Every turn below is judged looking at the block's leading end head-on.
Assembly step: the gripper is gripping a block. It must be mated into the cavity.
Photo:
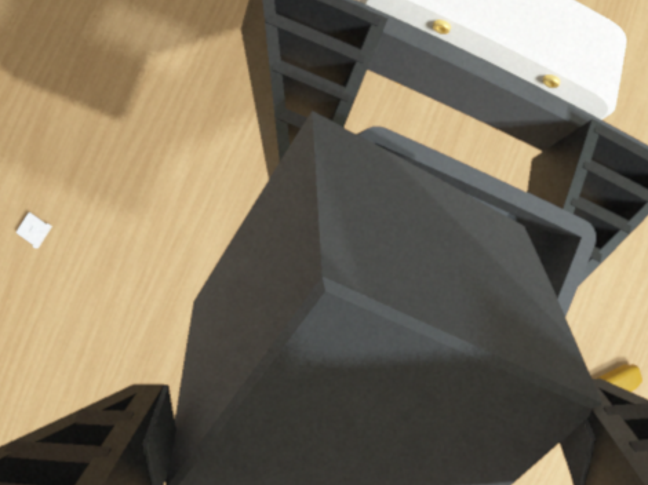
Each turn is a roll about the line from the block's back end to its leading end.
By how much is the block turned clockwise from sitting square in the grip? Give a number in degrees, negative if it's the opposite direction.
-33
